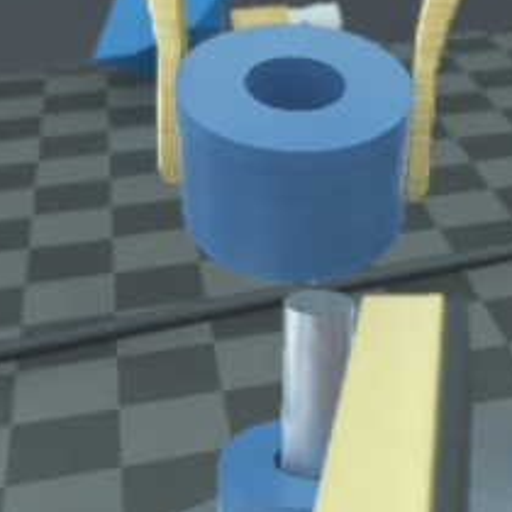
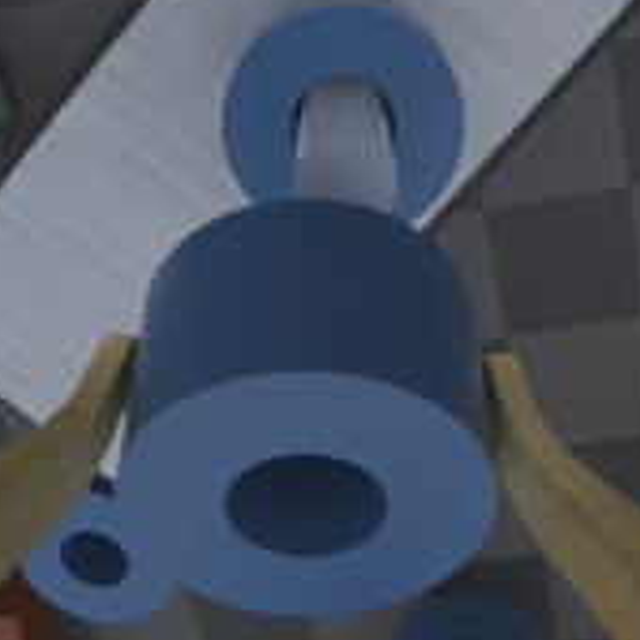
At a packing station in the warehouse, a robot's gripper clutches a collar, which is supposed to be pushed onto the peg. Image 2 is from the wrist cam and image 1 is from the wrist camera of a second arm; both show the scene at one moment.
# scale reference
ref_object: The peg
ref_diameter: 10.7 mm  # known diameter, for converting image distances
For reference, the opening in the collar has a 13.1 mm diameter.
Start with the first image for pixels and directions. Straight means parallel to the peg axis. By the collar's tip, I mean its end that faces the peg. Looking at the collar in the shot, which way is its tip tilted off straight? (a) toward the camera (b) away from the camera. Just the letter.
b
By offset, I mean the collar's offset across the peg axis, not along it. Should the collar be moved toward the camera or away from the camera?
away from the camera
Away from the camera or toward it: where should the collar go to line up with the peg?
Away from it
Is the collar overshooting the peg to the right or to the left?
left
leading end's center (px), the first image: (294, 212)
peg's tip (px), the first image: (319, 302)
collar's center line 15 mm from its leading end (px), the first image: (295, 123)
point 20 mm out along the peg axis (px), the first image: (323, 177)
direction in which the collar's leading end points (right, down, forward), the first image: [-0.13, 0.73, 0.67]
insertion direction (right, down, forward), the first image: [-0.09, 0.92, 0.38]
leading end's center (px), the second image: (308, 329)
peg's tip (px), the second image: (345, 184)
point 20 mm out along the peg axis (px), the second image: (346, 243)
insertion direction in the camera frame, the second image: [0.00, -0.30, 0.95]
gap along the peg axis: 17.2 mm
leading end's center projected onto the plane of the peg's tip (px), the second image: (311, 268)
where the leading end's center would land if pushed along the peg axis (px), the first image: (292, 324)
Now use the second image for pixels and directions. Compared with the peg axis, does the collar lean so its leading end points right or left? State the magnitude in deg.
1° left
